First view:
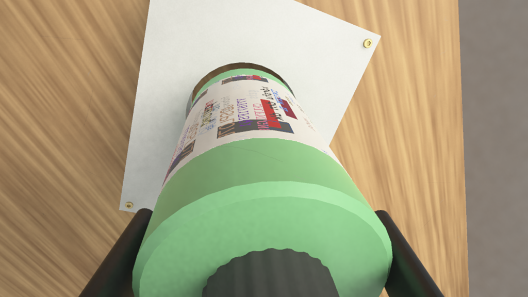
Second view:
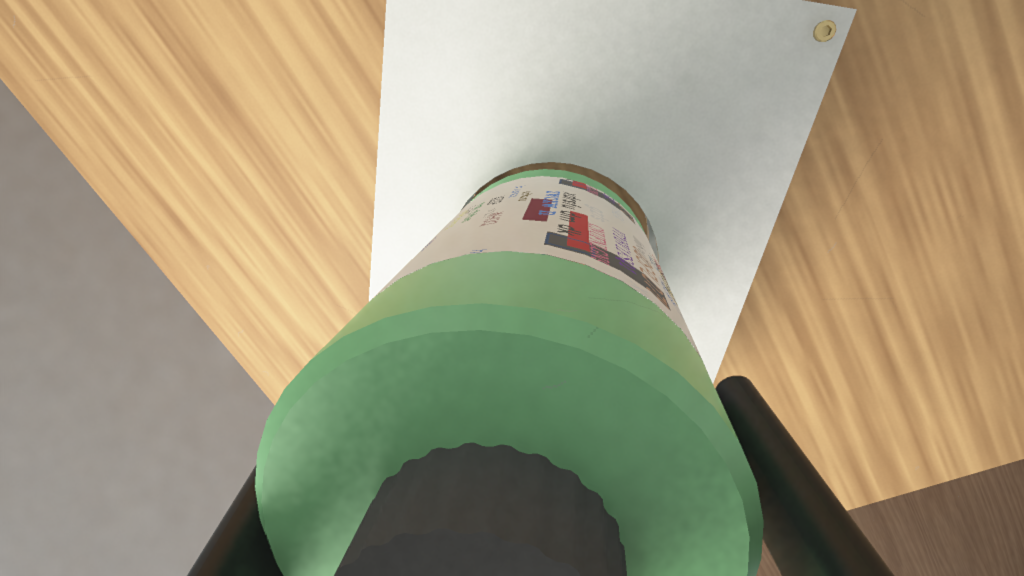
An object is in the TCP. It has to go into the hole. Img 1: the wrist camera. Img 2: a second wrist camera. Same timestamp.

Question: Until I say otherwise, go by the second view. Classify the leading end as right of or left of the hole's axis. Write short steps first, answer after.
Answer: Leading end at (546, 272), hole at (549, 270)
Gap along the axis ≈ 2.4 mm
Pushed straight in, it lands at (546, 269)
Its miss has a component of 3.0 px left
Scale that way ≈ 3.34 px/mm
Offset = 3.0 / 3.34 = 0.9 mm
Answer: Left

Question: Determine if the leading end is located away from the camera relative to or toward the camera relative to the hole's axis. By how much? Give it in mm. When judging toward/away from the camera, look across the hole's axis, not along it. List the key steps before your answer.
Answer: The second view: leading end at (546, 272), hole at (549, 270)
The first view: leading end at (245, 123), hole at (243, 121)
Let g be the gap along the axis, d the offset away from the second view's camera, and s the offset to the right in the second view
s ≈ -0.9 mm
In the second view it looks 0.7 mm out along the axis: 0.35 g + 0.94 d + 0.01 s = 0.7
In the first view it looks 1.3 mm out along the axis: 0.34 g - 0.87 d - 0.36 s = 1.3
Solving: g = 2.5 mm, d = -0.2 mm
Answer: Toward, 0.2 mm

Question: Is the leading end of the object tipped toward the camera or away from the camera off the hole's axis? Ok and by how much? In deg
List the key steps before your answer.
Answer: If it were straight, the object would be seen about 21° from end-on
It's seen about 19° from end-on
Its rear end leans 21 - 19 = 2° toward the camera, so its leading end points away from the camera
Answer: Away, 2 deg
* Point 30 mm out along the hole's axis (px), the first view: (246, 142)
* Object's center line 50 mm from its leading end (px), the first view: (251, 171)
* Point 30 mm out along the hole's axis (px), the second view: (543, 312)
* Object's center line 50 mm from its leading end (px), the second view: (531, 347)
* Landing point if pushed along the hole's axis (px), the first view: (244, 121)
